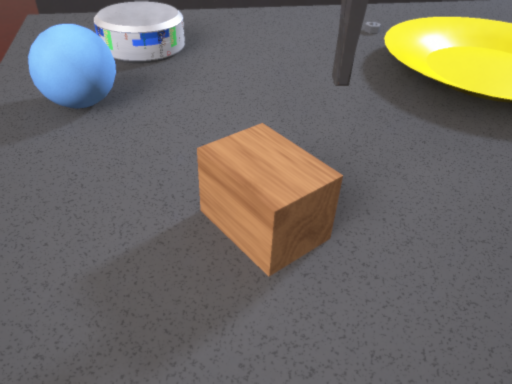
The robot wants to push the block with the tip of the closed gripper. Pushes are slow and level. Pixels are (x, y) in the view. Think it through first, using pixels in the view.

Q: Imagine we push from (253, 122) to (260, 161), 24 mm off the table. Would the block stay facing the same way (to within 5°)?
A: Center of mass: (265, 194)
The line of the push goes through the center of mass.
That leaves almost no lever to turn it.
Answer: Yes.
